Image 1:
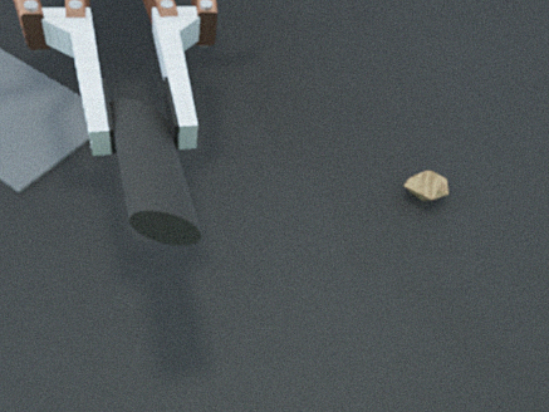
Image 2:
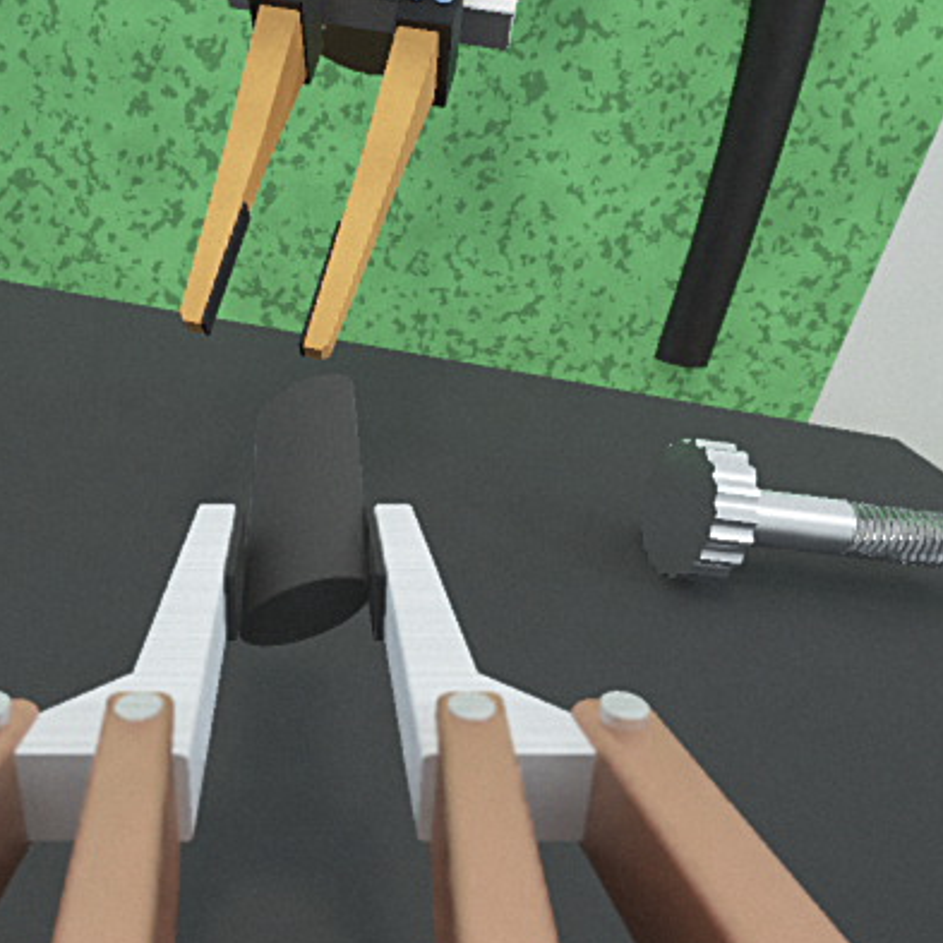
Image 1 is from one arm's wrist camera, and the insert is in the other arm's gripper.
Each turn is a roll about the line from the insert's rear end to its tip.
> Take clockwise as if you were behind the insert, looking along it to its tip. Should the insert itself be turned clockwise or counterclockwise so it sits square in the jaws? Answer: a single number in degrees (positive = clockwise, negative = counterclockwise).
30.2

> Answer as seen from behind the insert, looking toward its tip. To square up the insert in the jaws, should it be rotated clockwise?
Yes

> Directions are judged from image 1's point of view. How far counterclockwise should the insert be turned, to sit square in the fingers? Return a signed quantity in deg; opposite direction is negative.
30.2

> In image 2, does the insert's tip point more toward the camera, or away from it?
Away

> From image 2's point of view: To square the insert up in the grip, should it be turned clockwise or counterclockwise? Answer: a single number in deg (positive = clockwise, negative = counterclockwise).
30.2
